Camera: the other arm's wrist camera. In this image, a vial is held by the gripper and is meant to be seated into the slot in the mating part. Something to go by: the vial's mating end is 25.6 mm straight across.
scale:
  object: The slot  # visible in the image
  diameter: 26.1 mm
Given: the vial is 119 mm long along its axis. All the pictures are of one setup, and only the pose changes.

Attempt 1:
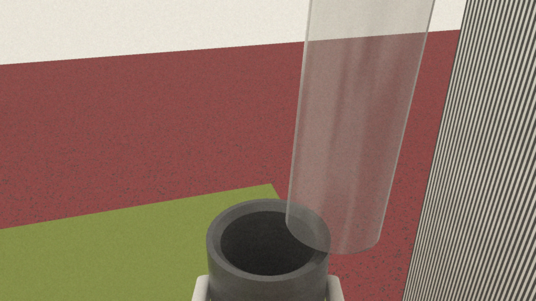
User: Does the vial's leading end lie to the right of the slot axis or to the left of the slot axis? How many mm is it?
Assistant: right, 17 mm
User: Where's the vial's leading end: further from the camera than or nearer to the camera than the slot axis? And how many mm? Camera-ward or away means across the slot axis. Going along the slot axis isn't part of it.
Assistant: further, 4 mm

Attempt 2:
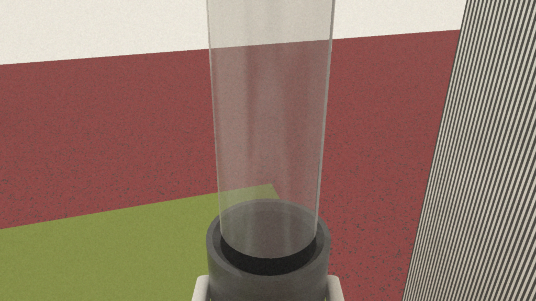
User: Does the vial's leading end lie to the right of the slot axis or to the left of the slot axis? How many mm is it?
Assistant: 0 mm
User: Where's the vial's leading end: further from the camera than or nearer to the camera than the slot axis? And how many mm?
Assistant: 0 mm

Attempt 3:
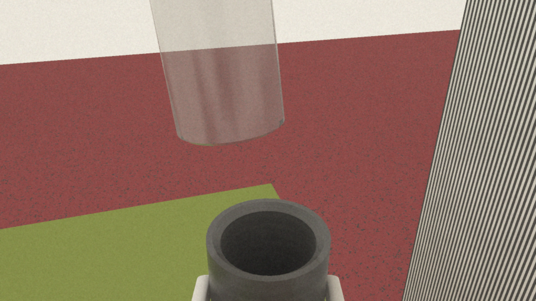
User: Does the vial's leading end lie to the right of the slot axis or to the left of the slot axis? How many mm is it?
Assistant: left, 9 mm
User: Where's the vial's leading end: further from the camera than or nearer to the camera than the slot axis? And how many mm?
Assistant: further, 3 mm

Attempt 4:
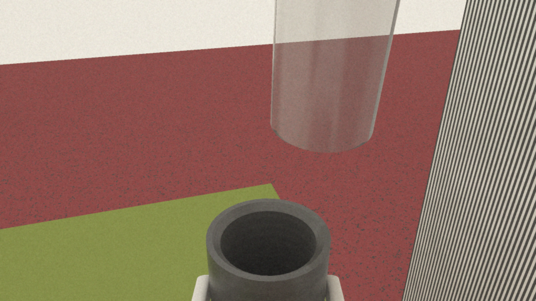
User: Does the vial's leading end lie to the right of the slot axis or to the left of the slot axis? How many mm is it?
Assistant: right, 12 mm
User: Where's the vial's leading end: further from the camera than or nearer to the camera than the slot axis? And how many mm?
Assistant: further, 9 mm

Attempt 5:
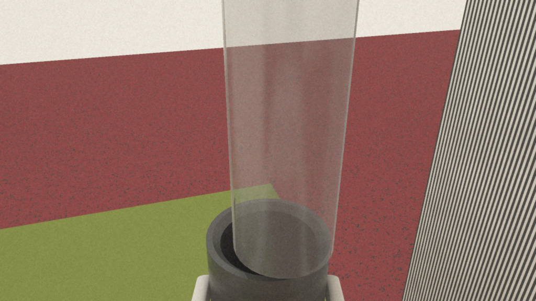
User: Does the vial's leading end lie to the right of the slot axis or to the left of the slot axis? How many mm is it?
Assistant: right, 4 mm
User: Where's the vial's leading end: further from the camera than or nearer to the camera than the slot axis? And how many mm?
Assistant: nearer, 5 mm

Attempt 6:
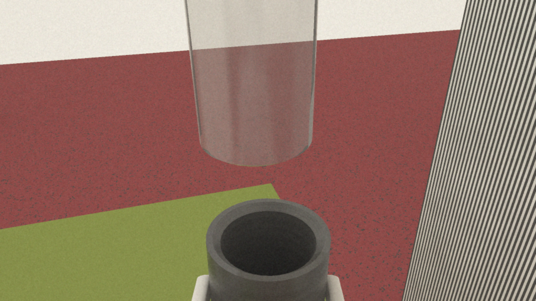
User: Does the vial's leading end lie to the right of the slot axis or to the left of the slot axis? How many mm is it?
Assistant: left, 3 mm
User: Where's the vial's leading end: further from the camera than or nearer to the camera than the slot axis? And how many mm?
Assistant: nearer, 2 mm

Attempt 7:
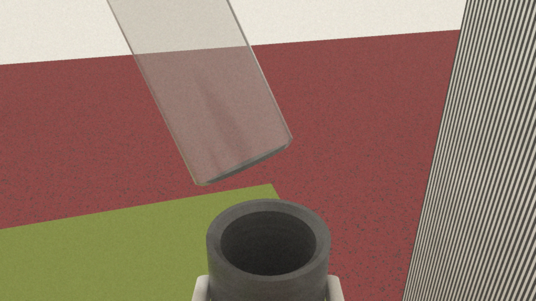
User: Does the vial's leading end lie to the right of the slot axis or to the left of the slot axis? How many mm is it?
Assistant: left, 6 mm
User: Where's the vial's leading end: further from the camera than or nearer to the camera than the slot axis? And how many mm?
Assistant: nearer, 1 mm
